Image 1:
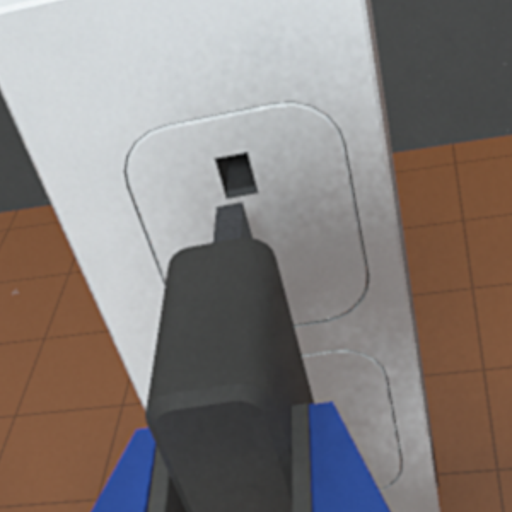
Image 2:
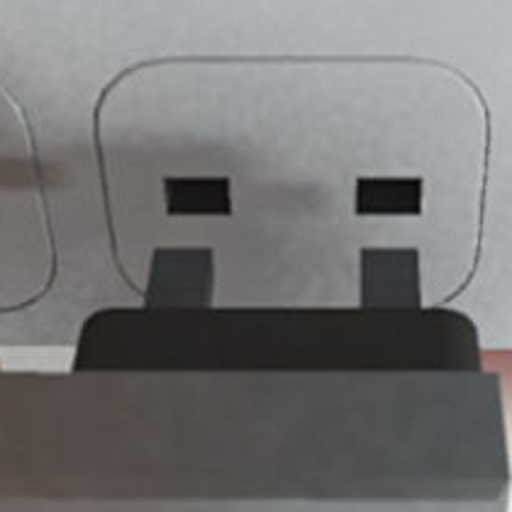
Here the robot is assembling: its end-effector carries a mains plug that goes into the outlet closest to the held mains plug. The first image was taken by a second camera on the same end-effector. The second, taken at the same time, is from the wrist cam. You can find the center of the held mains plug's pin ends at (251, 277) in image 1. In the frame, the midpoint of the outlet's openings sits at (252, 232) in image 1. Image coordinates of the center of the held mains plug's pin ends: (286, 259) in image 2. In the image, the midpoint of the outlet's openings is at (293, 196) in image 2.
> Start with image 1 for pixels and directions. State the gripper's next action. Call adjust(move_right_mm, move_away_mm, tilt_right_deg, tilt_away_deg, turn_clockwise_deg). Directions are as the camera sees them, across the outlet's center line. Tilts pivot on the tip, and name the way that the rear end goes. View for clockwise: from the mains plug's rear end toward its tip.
adjust(-0.1, -0.2, 0, 0, 0)
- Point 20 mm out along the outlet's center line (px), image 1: (250, 310)
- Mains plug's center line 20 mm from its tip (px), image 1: (248, 365)
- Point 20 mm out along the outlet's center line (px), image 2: (285, 307)
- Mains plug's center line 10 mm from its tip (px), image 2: (282, 318)
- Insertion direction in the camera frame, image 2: [0.03, -0.68, 0.73]
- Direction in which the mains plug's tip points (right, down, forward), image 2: [0.02, -0.68, 0.73]
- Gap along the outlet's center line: 12 mm
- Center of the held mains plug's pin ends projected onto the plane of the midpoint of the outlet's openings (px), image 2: (291, 196)
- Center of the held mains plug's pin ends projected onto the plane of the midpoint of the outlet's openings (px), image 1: (252, 233)
